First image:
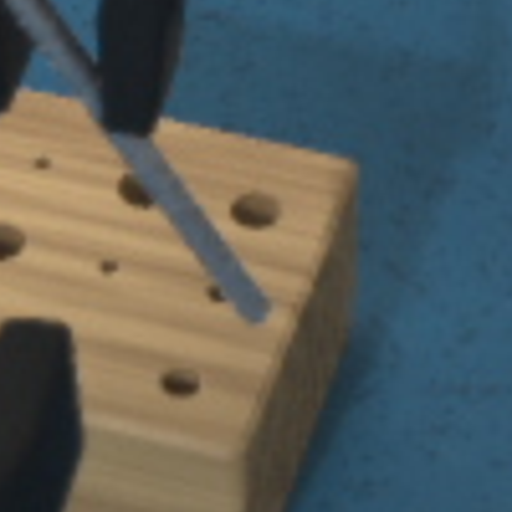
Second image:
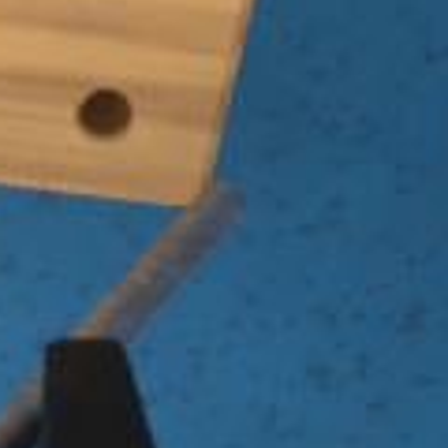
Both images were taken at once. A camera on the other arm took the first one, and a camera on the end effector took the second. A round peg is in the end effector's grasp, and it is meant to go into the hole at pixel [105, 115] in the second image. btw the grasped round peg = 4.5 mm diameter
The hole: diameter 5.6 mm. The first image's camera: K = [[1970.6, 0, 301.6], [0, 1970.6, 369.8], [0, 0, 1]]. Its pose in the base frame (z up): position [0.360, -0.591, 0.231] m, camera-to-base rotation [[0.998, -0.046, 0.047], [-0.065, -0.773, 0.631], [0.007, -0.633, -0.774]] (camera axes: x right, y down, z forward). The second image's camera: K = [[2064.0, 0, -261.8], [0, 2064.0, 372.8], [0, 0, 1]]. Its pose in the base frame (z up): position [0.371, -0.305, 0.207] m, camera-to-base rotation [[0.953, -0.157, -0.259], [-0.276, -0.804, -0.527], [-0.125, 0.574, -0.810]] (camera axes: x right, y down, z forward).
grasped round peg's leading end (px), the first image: [258, 315]
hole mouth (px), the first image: [181, 380]
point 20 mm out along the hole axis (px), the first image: [175, 288]
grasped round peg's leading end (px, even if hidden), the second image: [226, 198]
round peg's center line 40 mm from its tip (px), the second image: [37, 408]
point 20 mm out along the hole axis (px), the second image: [109, 210]
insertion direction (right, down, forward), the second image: [0.13, -0.57, 0.81]
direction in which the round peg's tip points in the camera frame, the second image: [0.56, -0.51, 0.65]
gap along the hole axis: 17 mm
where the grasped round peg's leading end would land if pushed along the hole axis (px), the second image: [215, 118]
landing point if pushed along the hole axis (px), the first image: [259, 391]

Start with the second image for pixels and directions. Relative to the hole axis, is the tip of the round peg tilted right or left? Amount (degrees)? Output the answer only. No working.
right, 27°

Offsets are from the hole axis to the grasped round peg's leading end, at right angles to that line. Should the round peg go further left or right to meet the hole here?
left

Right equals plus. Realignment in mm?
-11 mm
